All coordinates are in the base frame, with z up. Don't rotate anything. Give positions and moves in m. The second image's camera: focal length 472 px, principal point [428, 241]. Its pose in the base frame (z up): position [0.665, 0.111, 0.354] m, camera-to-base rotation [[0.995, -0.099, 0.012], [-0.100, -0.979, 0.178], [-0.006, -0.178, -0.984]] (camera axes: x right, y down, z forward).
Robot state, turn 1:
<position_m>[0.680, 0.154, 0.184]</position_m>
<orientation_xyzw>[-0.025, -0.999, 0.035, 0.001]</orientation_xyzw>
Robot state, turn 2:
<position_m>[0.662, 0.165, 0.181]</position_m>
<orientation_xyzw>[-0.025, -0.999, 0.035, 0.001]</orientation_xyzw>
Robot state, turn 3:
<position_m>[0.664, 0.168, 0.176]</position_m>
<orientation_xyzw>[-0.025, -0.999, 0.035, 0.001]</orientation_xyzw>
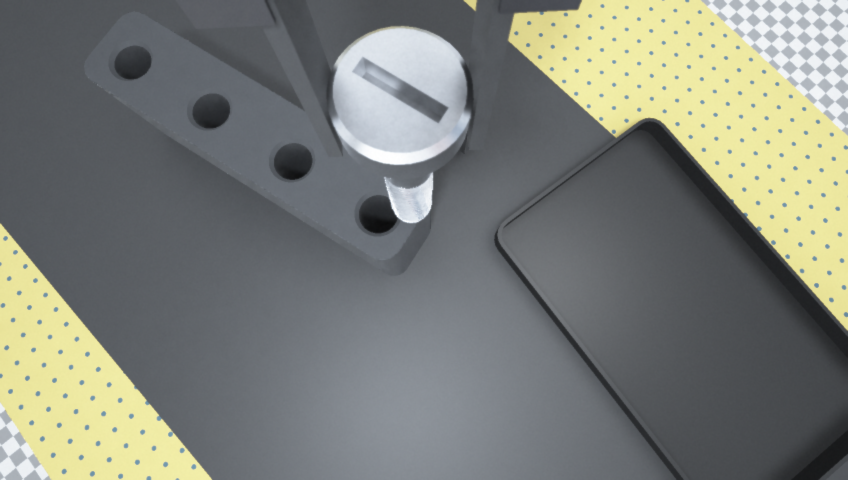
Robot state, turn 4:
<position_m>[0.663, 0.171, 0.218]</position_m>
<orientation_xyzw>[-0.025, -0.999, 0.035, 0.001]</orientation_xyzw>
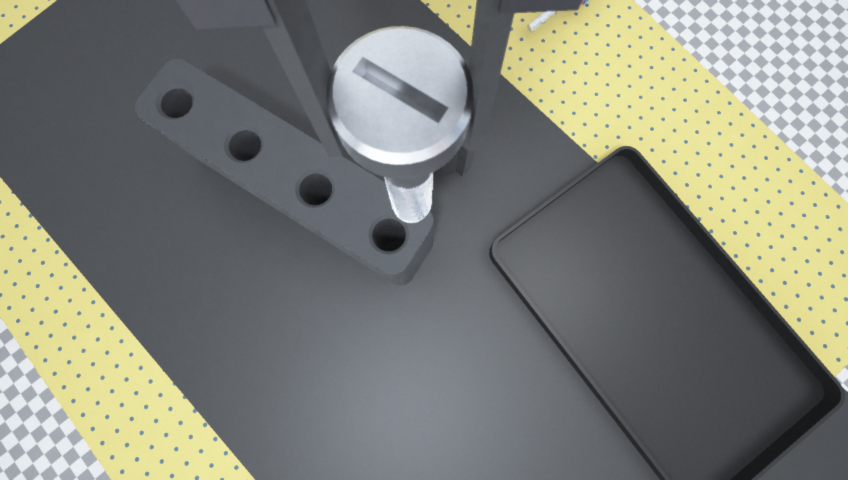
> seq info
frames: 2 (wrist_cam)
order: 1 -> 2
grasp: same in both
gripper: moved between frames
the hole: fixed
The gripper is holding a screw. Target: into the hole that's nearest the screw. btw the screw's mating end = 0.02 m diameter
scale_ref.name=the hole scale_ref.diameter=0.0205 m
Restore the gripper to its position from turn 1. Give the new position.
[0.680, 0.154, 0.184]

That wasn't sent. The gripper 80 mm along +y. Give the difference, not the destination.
[0.000, 0.080, 0.000]
